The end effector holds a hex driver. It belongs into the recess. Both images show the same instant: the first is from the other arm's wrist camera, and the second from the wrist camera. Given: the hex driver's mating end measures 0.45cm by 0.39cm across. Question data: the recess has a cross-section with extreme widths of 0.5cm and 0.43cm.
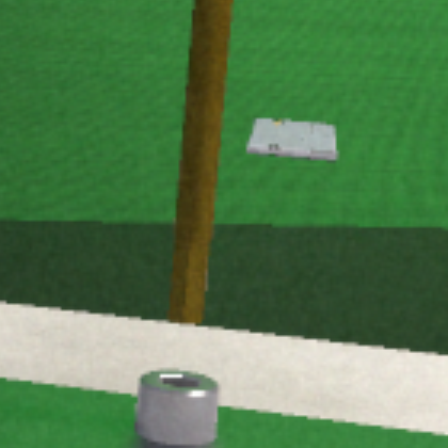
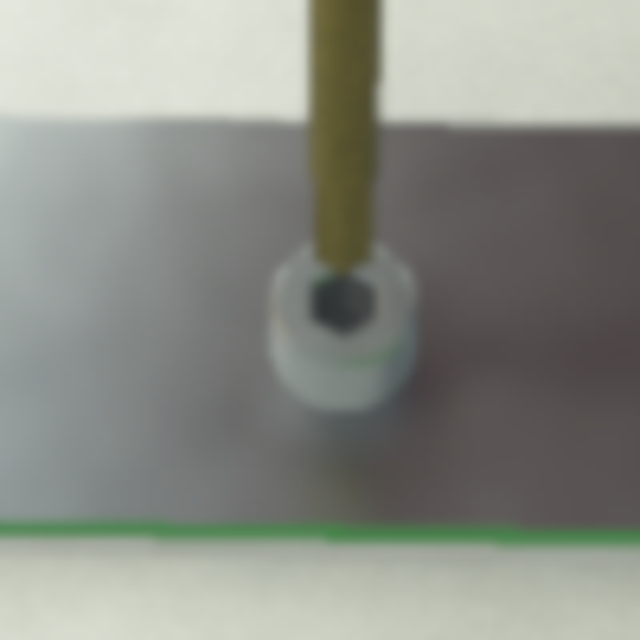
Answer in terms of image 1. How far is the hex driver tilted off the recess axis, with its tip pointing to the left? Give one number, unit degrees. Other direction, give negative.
0
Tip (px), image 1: (185, 321)
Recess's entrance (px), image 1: (179, 380)
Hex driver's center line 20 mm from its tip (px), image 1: (199, 154)
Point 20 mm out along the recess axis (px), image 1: (193, 216)
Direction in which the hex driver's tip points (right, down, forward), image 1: [-0.07, 0.98, 0.17]
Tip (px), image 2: (343, 246)
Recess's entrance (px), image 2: (344, 300)
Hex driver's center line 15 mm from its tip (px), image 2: (344, 128)
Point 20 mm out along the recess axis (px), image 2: (345, 148)
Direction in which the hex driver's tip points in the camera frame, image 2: [0.02, 0.59, 0.81]
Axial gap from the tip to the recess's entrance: 7.3 mm
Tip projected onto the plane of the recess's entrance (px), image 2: (342, 300)
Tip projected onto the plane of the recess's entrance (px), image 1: (180, 380)
